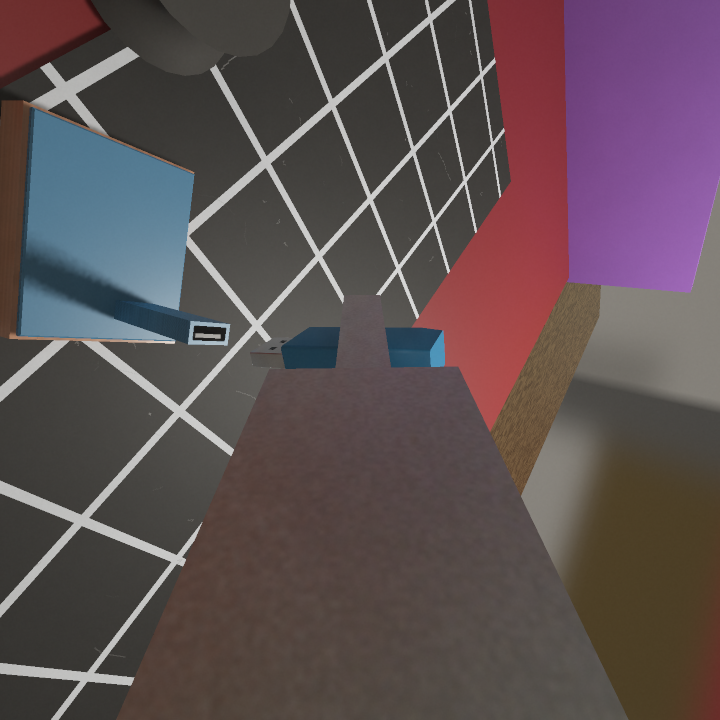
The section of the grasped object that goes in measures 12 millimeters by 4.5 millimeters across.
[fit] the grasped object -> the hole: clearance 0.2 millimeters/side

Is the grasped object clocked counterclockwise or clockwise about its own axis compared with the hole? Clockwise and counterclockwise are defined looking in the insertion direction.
Counterclockwise

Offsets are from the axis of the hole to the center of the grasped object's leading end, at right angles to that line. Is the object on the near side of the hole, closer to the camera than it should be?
Yes

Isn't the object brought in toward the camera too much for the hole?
Yes

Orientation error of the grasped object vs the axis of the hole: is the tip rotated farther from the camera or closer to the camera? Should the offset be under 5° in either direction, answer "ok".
Closer

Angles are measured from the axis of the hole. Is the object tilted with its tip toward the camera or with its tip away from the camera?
It's tilted 8° with its tip toward the camera.

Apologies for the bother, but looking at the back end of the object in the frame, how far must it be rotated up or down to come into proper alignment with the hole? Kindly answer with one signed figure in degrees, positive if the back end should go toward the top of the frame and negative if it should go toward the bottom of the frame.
-12°

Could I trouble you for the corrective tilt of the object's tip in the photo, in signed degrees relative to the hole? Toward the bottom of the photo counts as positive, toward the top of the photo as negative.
-12°

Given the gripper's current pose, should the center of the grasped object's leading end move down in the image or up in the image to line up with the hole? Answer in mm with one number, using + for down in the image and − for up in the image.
-0.5

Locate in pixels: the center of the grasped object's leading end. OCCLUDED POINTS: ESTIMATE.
(263, 351)

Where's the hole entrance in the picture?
(210, 333)

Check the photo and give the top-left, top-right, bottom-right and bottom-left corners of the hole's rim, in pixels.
(194, 325), (226, 327), (224, 341), (192, 340)

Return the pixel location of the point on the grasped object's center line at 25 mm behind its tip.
(339, 354)

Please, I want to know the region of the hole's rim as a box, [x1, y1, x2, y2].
[192, 325, 226, 341]

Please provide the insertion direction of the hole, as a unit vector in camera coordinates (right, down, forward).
[-0.80, -0.22, 0.55]

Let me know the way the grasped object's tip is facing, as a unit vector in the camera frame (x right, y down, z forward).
[-0.91, -0.04, 0.41]

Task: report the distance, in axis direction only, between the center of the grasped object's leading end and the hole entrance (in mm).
29.1

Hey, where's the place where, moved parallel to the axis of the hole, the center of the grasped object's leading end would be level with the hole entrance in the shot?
(205, 333)
